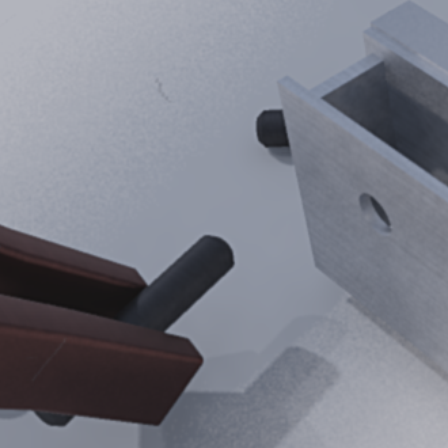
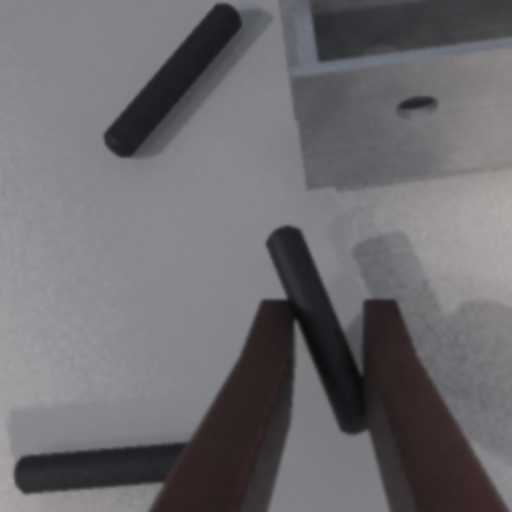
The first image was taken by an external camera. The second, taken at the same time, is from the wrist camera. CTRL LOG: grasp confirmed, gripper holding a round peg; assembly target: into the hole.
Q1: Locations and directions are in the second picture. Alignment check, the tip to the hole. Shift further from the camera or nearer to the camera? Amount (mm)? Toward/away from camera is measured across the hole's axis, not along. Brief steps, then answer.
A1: The second picture: tip at [281, 232], hole at [417, 107]
The first picture: tip at [222, 247], hole at [375, 214]
Let g be the gap along the axis, d the offset away from the second picture's camera, and s the offset to the right in the second picture
s ≈ -29.5 mm
In the second picture it looks 18.4 mm out along the axis: 0.86 g + 0.5 d + 0.04 s = 18.4
In the first picture it looks -9.8 mm across the axis (down is positive): 0.71 d + 0.7 s = -9.8
Solving: g = 13.9 mm, d = 15.3 mm
Answer: 15.3 mm nearer
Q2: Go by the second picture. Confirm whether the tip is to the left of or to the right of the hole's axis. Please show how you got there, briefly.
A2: Tip at [281, 232], hole at [417, 107]
Gap along the axis ≈ 13.8 mm
Pushed straight in, it lands at [273, 170]
Its miss has a component of 151.1 px to the left
Scale that way ≈ 5.12 px/mm
Offset = 151.1 / 5.12 = 29.5 mm
Answer: left
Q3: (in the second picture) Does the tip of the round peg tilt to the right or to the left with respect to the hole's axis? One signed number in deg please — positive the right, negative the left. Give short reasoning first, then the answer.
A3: Tip at [281, 232]
30 mm back along its center line: [336, 366]
If it were straight, that would be at [299, 376]
The difference has a component of 37.7 px to the right
At about 5.27 px/mm, that's 37.7 / 5.27 = 7.2 mm
Its rear end leans asin(7.2 / 30) = 14° that way, so its tip points to the left
Answer: -14
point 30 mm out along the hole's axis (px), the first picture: [223, 313]
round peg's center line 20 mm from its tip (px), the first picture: [143, 320]
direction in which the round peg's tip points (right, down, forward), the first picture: [0.54, -0.57, 0.62]
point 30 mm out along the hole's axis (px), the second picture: [443, 254]
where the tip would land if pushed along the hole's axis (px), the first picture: [285, 208]
